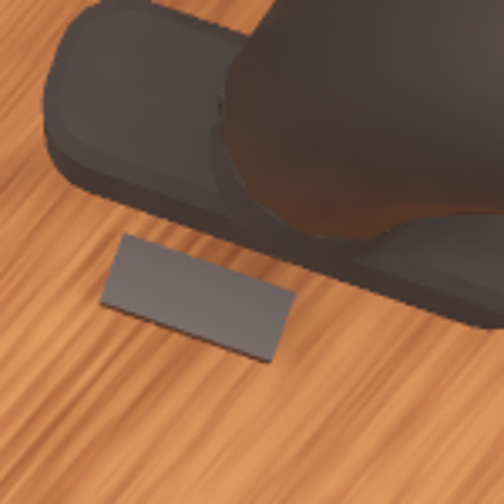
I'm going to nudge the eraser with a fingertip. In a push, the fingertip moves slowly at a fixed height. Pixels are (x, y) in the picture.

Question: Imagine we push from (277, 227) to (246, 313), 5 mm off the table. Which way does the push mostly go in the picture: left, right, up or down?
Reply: down

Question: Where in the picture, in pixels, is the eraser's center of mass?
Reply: (196, 299)

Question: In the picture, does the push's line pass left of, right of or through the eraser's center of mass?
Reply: Right of it

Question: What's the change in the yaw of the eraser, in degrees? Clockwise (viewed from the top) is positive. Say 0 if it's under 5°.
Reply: 30
